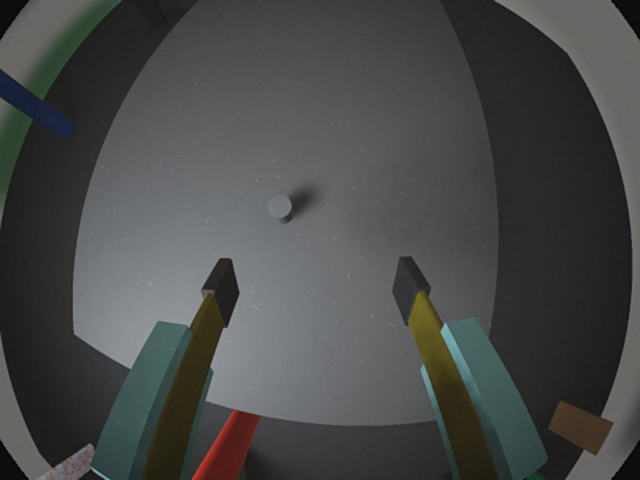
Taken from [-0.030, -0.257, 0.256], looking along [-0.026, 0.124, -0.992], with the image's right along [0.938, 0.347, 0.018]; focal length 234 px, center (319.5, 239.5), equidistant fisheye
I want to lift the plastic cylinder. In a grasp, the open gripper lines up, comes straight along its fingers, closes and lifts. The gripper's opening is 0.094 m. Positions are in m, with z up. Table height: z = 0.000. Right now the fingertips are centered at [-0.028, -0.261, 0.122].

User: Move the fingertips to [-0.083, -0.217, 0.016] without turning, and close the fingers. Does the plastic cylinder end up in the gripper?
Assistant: Yes.
